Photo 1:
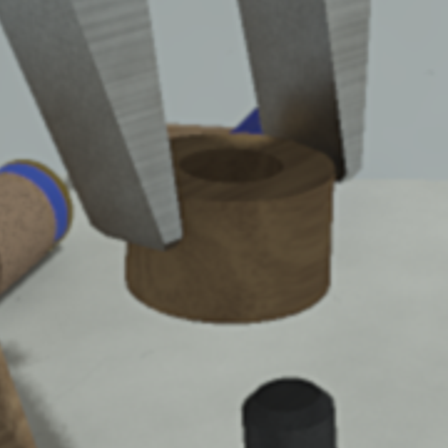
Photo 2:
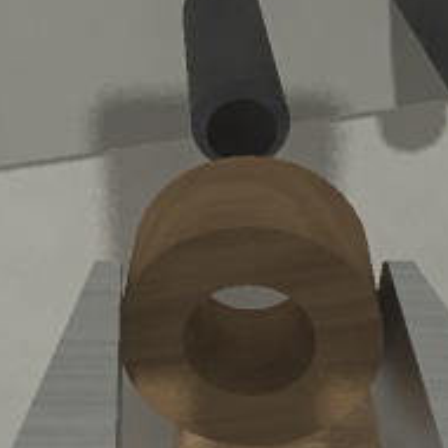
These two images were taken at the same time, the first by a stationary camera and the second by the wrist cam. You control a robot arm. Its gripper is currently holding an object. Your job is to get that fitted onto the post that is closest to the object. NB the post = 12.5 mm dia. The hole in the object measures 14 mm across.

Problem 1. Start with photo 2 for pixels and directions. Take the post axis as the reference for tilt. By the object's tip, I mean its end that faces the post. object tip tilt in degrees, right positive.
5
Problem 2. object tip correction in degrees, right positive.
-5
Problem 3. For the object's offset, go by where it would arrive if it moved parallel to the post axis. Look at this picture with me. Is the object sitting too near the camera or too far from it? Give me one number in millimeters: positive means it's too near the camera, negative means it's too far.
-11 mm
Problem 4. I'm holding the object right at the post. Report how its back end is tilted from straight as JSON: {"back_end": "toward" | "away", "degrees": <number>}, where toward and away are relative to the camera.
{"back_end": "toward", "degrees": 3}
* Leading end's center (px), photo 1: (227, 281)
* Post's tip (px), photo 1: (287, 394)
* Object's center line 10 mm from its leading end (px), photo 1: (229, 210)
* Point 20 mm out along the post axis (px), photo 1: (277, 252)
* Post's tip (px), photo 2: (241, 131)
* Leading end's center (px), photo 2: (250, 260)
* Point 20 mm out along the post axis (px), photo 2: (256, 214)
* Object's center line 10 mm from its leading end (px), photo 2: (249, 307)
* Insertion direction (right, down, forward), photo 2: [0.00, -0.46, 0.89]
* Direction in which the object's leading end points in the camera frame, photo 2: [0.09, -0.43, 0.90]
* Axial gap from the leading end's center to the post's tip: 13 mm
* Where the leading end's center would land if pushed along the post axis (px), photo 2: (241, 205)
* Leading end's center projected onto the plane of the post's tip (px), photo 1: (234, 367)
